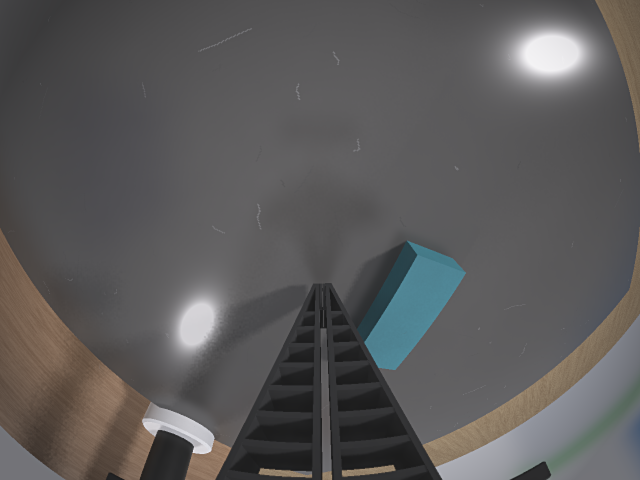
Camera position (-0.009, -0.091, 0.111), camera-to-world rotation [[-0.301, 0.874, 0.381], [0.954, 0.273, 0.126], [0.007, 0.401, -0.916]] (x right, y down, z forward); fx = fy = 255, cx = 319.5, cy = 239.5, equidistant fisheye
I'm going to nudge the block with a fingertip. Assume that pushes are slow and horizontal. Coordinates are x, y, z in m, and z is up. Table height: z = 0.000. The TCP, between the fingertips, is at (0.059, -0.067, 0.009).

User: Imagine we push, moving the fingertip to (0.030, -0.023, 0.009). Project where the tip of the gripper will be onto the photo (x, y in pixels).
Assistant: (426, 264)

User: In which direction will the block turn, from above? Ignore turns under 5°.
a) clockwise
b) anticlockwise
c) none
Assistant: a

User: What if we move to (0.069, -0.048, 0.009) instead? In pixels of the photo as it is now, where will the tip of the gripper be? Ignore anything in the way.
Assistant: (351, 315)
